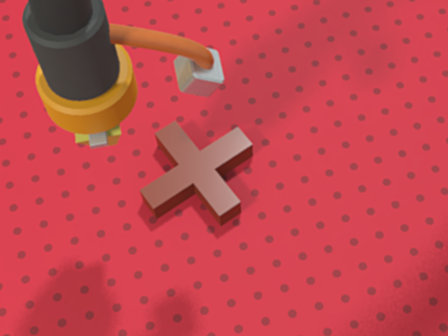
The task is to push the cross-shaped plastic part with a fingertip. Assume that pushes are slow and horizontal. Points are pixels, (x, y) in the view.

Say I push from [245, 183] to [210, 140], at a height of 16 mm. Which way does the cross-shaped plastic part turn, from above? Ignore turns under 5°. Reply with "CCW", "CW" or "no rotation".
CCW
